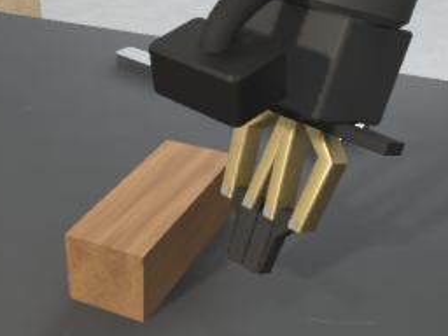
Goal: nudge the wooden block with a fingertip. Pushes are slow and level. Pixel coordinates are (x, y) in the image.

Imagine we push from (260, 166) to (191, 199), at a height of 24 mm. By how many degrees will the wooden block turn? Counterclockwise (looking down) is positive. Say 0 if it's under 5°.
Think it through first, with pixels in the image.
In the image, it goes mostly left.
The center of mass is at (156, 223). Projected to the push's height, it's at (156, 216).
The push's line passes through the center of mass.
Pushing left, through the center of mass, slides it with almost no turn.
Answer: 0
